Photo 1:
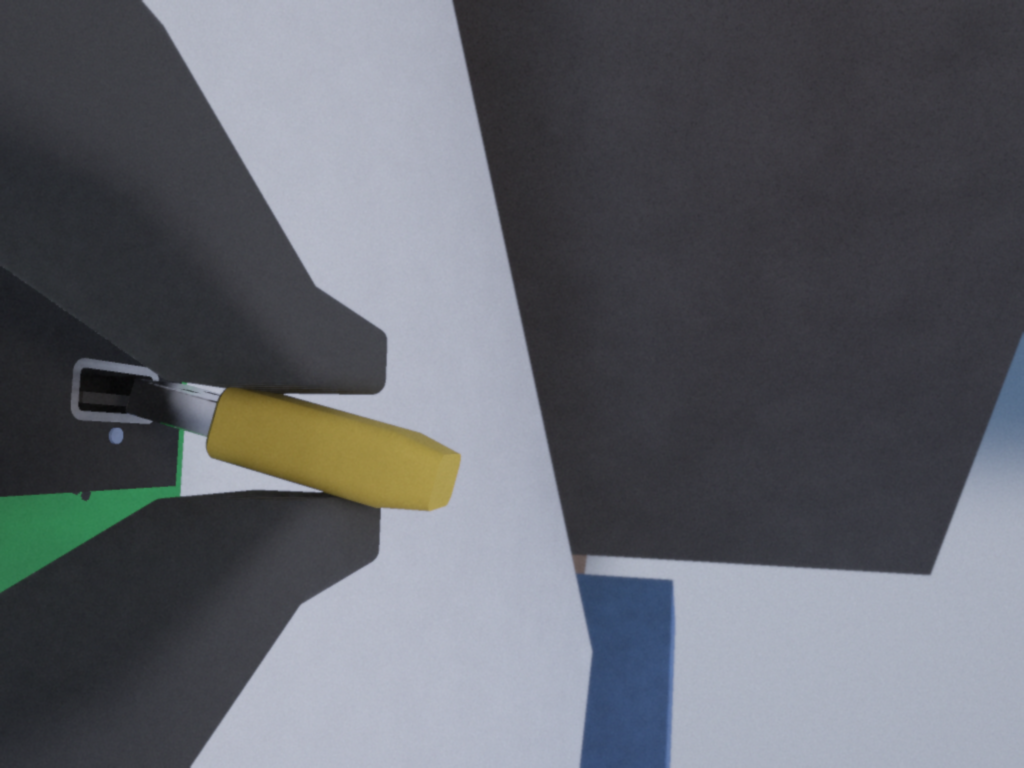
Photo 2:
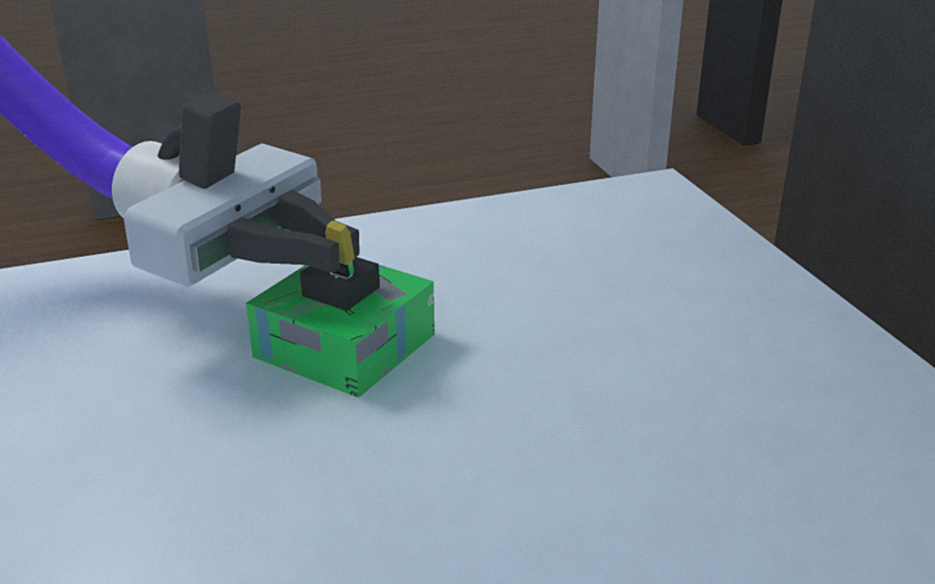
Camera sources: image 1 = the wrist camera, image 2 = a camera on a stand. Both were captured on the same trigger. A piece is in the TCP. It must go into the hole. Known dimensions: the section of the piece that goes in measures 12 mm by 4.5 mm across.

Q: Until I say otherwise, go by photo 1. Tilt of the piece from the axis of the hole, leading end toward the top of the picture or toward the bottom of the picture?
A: up

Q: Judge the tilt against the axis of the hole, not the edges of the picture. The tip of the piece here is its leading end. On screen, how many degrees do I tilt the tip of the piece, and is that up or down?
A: 14.1°, down

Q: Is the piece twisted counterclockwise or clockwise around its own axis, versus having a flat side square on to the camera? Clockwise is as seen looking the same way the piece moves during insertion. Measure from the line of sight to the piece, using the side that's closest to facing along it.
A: counterclockwise

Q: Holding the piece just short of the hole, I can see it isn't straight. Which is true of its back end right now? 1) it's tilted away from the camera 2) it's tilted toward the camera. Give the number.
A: 1

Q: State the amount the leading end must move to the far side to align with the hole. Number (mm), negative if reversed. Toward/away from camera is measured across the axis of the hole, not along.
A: -3.4

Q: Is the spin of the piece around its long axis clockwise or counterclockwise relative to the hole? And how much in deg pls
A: 0.0°

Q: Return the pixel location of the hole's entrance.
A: [117, 392]

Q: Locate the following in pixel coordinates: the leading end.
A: [157, 398]

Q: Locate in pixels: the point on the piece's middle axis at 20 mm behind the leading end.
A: [297, 438]

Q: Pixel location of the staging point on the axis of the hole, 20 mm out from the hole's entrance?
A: [259, 394]

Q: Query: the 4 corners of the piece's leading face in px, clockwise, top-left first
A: [133, 377], [188, 384], [179, 416], [123, 413]

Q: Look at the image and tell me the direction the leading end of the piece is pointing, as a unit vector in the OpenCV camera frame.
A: [-0.95, -0.25, 0.17]

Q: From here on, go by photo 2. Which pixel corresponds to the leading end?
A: [344, 271]

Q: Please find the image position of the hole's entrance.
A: [341, 274]

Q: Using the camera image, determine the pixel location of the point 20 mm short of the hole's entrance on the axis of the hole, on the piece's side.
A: [339, 247]

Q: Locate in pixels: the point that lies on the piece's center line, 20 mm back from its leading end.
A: [340, 249]

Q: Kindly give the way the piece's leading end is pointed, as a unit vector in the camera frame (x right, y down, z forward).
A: [0.05, 0.71, 0.70]

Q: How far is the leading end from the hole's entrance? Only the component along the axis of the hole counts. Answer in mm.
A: 3.2 mm

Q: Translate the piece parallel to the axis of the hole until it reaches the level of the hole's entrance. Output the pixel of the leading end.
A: [345, 275]

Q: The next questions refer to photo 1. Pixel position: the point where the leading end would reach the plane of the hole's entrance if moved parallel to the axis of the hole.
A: [136, 397]

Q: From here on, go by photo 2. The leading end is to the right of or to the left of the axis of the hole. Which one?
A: right

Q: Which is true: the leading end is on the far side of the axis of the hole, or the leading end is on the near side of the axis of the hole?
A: near side

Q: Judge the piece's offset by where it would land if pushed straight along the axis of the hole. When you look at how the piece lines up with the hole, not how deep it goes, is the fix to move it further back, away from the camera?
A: Yes
